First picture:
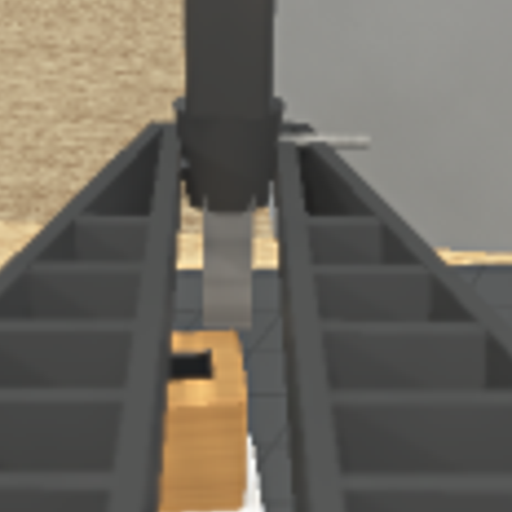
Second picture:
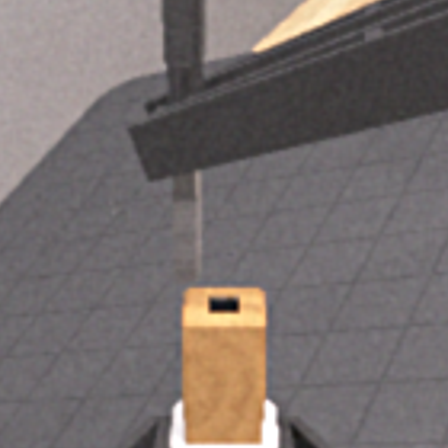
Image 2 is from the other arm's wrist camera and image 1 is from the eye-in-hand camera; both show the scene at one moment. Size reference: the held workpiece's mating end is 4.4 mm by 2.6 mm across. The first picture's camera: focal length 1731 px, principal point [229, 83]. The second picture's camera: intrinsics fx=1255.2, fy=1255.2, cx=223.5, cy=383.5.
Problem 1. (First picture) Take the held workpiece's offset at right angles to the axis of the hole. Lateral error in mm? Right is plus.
4.2 mm
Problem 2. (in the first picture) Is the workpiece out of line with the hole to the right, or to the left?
right
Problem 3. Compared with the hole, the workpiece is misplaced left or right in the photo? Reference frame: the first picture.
Right
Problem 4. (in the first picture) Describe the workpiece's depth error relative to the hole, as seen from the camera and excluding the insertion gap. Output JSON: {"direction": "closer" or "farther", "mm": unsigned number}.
{"direction": "farther", "mm": 4.5}
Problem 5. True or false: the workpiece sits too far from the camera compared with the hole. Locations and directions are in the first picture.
True
